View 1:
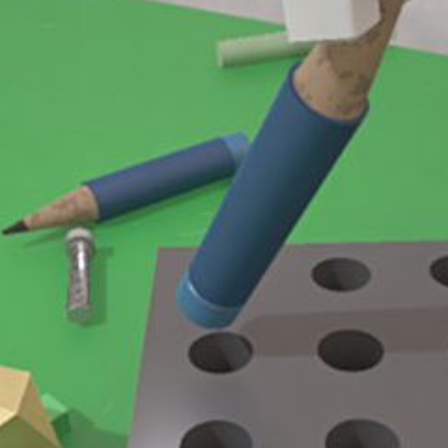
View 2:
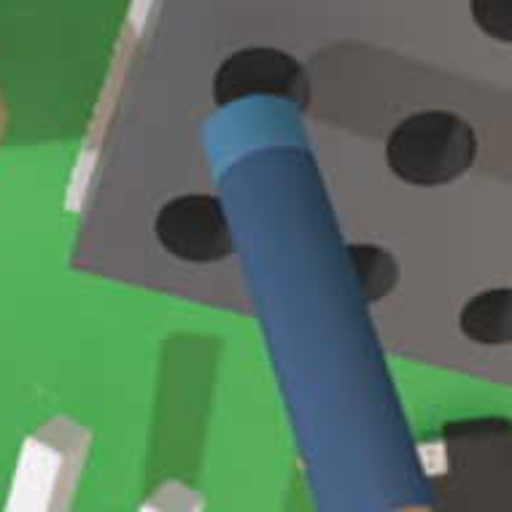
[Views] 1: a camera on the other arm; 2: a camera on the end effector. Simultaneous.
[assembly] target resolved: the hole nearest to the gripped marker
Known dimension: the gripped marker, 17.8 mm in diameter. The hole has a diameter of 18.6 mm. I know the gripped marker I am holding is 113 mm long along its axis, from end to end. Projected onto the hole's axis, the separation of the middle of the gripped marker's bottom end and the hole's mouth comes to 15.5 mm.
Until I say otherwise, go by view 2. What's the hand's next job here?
Swing the gripped marker's back end 15.9 deg left and 22.8 deg towards the camera, pivoting on its leading end. Shift the gripped marker 2 mm right and 3 mm away from the camera. Then push it straight in.
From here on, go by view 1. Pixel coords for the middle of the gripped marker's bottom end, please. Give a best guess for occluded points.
(206, 304)
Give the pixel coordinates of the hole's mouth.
(220, 352)
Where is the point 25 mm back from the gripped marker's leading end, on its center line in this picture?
(239, 247)
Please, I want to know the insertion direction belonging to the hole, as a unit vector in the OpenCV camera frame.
[0.06, 0.73, 0.68]
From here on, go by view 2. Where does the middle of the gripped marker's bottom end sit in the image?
(249, 121)
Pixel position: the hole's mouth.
(262, 90)
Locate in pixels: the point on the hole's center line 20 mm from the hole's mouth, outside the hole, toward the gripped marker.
(262, 150)
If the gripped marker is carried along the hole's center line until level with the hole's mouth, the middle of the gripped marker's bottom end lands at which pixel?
(250, 76)
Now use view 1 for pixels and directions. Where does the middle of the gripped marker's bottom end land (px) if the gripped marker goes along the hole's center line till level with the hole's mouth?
(209, 347)
